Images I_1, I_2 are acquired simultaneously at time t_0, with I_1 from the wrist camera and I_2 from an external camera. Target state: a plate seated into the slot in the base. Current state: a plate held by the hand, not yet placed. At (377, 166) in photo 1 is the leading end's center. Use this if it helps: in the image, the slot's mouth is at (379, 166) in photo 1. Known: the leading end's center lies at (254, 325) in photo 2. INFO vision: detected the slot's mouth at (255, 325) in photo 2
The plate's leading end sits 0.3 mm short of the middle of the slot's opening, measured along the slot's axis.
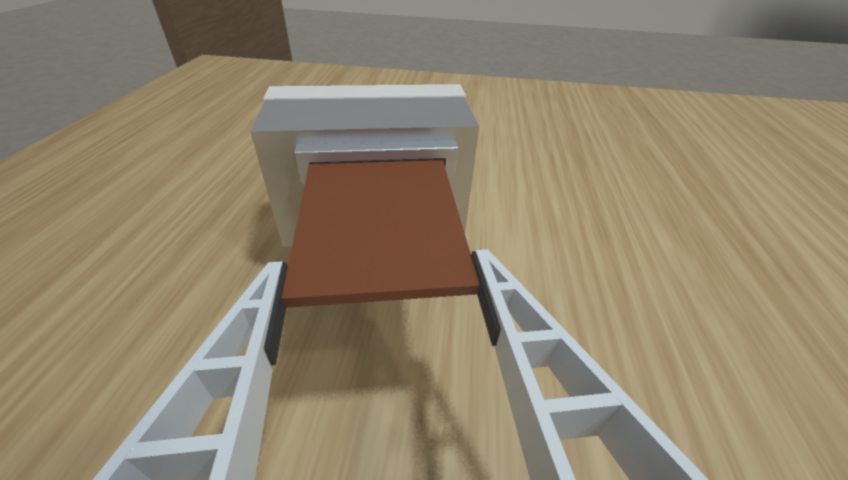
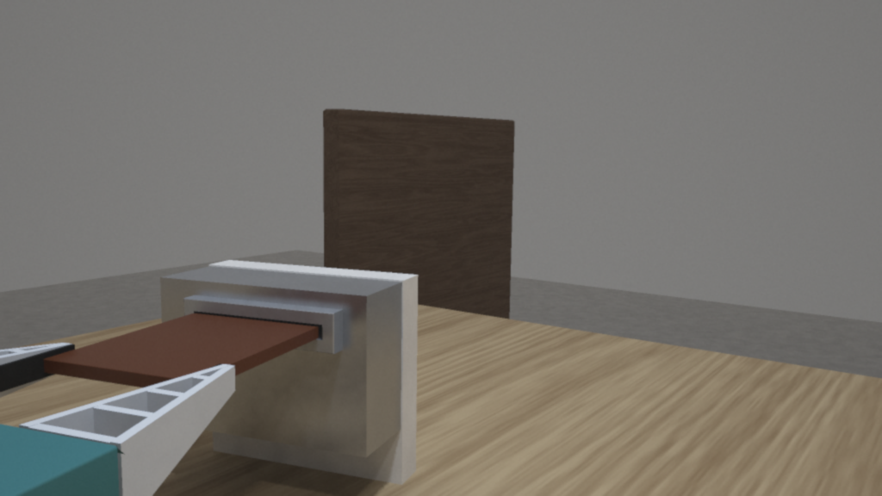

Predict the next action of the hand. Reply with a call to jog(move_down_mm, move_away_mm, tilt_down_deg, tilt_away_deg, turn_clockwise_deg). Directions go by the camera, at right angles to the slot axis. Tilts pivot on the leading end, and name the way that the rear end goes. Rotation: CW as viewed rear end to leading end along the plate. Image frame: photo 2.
jog(0.3, -0.8, 0, 0, 0)

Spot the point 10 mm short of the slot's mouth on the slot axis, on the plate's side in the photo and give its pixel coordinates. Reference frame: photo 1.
(379, 176)

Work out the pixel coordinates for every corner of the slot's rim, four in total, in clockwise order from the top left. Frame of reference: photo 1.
(308, 162), (446, 157), (445, 169), (310, 174)

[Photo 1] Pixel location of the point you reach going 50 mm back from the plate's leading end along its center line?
(380, 227)

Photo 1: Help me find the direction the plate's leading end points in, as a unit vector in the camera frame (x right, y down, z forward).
[-0.12, -0.66, 0.74]

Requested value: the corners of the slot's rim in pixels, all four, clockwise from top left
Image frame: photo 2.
(193, 311), (322, 324), (322, 340), (194, 325)

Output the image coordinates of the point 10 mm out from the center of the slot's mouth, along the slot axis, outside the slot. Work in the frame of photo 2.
(243, 329)

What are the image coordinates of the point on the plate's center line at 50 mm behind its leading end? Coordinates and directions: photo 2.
(184, 351)

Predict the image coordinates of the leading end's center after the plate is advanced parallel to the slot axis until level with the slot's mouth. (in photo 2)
(254, 325)

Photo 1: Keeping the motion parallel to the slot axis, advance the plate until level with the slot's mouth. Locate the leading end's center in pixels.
(377, 166)

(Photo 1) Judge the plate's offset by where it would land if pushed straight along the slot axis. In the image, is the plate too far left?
Yes
